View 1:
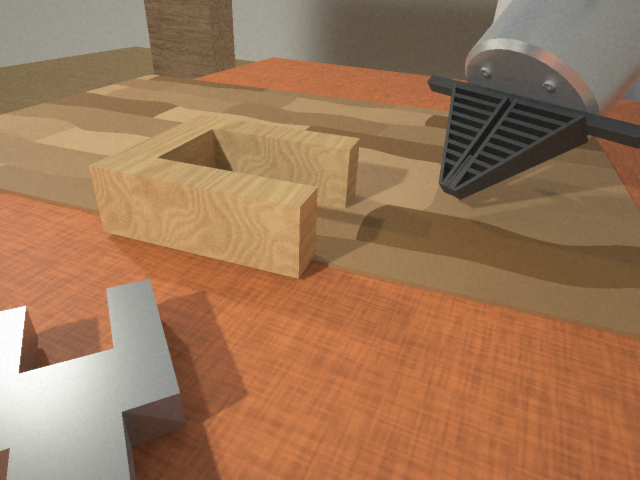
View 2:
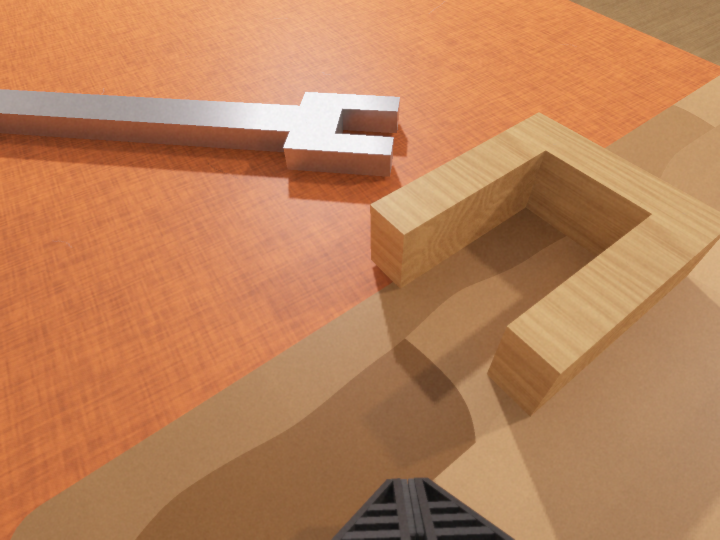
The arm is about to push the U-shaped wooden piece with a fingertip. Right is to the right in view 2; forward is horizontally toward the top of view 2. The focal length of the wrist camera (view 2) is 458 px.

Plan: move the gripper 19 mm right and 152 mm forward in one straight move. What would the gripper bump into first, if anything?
The U-shaped wooden piece

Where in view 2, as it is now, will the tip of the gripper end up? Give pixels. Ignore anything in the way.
(427, 144)
